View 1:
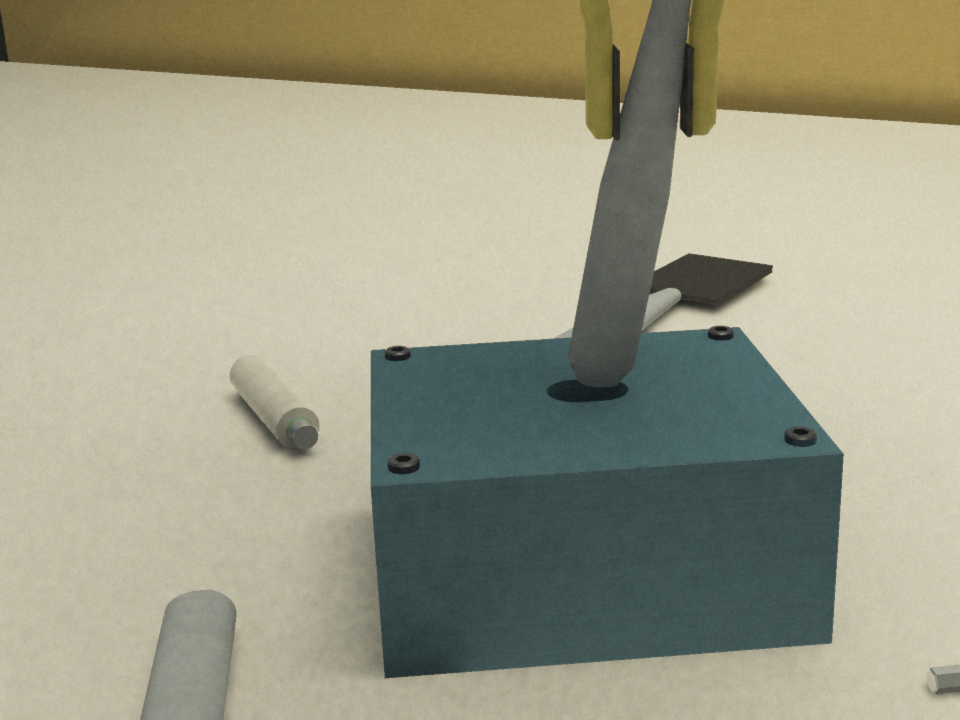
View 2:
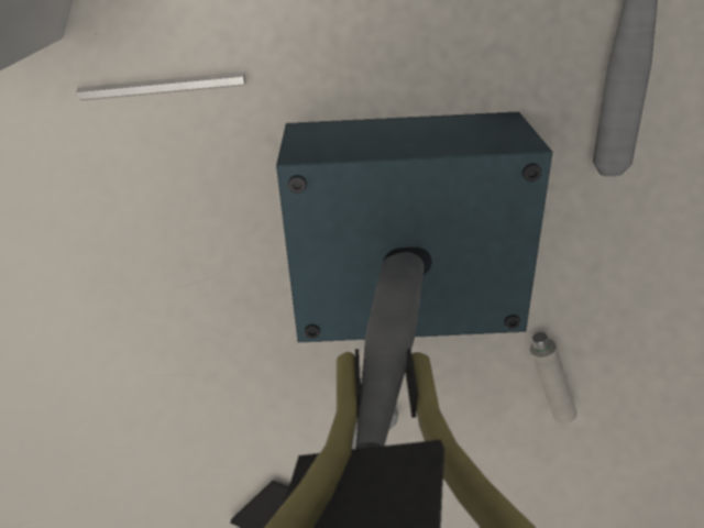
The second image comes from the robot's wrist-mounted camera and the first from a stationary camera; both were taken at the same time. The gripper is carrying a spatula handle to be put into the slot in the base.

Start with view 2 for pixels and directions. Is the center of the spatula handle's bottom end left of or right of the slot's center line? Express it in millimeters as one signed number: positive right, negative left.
-0.9
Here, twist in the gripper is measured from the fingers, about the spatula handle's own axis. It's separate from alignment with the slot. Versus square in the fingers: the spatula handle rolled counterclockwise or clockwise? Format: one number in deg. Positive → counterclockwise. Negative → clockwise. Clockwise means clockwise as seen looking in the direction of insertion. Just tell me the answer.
21
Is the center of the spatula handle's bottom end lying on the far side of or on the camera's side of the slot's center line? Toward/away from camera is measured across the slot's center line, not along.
camera's side
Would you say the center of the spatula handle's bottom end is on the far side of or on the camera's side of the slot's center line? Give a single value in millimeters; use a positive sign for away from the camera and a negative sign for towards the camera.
-3.0
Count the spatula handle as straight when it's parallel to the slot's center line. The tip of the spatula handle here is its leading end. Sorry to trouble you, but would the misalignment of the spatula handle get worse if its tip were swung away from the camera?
Yes
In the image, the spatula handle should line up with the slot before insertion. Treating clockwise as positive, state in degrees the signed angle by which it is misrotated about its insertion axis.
-17°
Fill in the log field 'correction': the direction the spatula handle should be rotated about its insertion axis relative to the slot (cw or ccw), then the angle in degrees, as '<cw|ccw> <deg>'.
cw 17
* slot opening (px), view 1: (587, 390)
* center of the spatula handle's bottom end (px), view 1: (597, 381)
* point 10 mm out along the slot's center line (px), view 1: (586, 339)
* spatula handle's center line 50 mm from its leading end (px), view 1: (650, 109)
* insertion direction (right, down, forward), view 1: [0.04, 0.94, 0.34]
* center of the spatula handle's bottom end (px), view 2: (403, 260)
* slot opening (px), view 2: (407, 263)
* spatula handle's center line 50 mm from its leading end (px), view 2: (383, 373)
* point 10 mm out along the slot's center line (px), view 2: (410, 281)
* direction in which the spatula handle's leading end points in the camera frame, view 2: [0.17, -0.52, 0.83]
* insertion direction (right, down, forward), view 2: [-0.02, -0.53, 0.85]
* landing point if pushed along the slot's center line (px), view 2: (403, 255)
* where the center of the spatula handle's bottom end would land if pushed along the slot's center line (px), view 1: (597, 395)
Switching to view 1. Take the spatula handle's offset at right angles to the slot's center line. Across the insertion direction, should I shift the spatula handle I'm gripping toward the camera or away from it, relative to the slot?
I should shift it away from the camera.
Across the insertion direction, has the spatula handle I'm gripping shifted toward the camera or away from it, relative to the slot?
It has shifted toward the camera.
